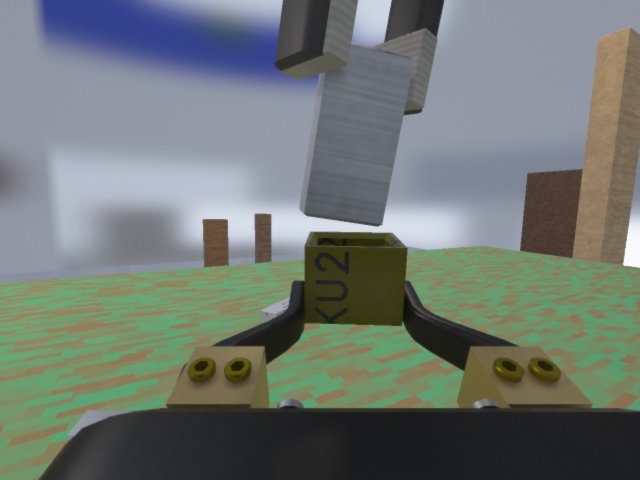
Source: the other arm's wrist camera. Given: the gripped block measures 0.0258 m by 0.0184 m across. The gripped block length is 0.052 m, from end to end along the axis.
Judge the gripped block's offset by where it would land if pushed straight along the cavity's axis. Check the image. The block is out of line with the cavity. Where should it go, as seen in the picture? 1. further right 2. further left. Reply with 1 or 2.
1
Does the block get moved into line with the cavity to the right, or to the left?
right
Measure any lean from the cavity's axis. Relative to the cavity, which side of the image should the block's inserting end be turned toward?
Right
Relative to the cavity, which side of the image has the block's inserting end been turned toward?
Left
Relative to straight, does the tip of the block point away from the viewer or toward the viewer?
toward
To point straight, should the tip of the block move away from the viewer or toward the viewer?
away
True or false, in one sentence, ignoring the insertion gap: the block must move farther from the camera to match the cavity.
True, it must move farther from the camera.
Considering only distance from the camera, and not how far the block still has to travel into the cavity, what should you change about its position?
Move it farther from the camera
